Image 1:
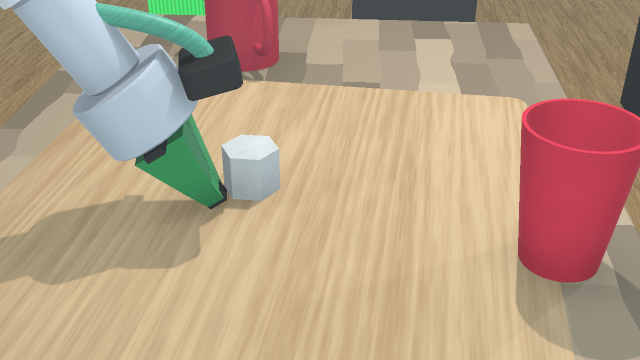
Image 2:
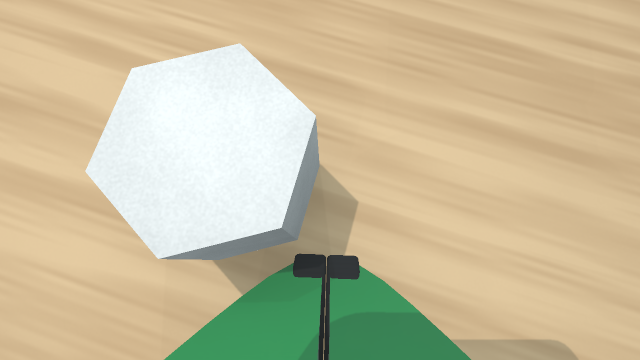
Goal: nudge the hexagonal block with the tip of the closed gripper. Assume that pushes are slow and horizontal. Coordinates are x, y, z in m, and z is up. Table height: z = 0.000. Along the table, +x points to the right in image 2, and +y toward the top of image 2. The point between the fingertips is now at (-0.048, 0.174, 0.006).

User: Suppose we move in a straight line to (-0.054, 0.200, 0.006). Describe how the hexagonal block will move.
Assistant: It slides, and turns counterclockwise by about 30° (seen from above).

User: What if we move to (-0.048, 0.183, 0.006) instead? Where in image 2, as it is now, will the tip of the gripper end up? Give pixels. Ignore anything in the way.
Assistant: (325, 246)

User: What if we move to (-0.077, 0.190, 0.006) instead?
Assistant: (222, 220)

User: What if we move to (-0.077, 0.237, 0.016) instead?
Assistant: (222, 54)

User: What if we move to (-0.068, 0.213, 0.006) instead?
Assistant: (257, 143)

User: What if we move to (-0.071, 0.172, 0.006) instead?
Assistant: (239, 289)
